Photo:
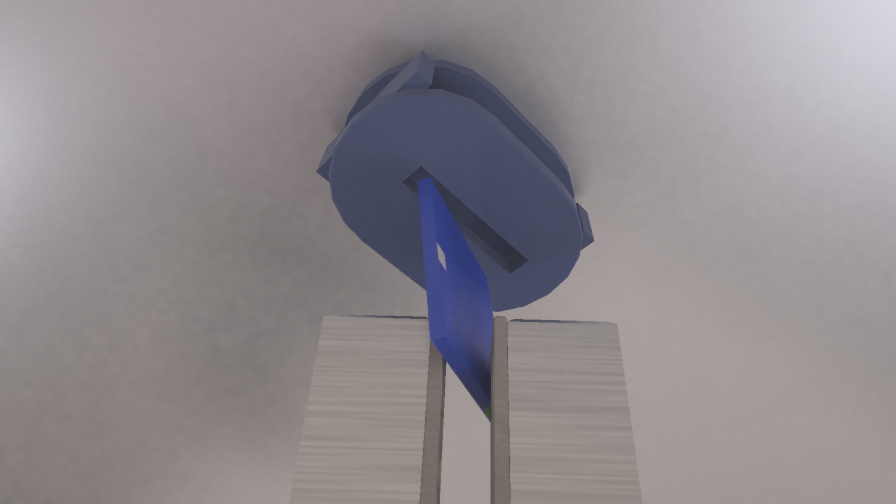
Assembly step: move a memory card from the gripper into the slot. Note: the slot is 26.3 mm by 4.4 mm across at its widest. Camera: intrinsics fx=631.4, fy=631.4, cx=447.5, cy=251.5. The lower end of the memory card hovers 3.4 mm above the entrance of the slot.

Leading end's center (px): (454, 231)
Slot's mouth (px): (468, 223)
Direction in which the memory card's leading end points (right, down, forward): [-0.08, -0.66, 0.75]
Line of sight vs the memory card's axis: 40 deg
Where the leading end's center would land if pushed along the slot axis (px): (454, 220)
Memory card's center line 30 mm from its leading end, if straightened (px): (445, 365)
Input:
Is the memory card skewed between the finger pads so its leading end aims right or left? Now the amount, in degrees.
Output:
Left, 7 deg
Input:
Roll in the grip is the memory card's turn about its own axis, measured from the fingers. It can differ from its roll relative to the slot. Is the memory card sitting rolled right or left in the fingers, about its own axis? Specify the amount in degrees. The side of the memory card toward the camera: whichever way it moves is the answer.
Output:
Left, 23 deg
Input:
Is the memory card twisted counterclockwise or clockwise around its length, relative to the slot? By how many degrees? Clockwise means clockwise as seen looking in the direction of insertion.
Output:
Clockwise, 22 deg
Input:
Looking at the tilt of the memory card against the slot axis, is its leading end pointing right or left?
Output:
Left
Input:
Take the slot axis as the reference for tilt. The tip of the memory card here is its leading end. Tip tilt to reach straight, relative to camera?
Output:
5° away from the camera.
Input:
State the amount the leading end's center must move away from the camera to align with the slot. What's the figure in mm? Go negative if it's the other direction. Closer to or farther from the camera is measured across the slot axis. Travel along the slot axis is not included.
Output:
0.4
